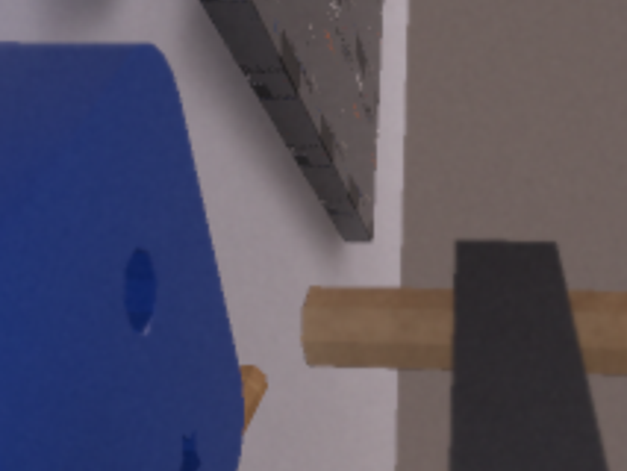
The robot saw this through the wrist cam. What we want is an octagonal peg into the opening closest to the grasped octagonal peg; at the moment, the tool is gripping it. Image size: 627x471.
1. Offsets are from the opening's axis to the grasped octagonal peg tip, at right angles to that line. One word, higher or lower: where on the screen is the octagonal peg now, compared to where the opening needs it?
lower

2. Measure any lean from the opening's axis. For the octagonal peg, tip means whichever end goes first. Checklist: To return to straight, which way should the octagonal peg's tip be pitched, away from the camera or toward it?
The tip should be pitched 4.2° toward the camera.
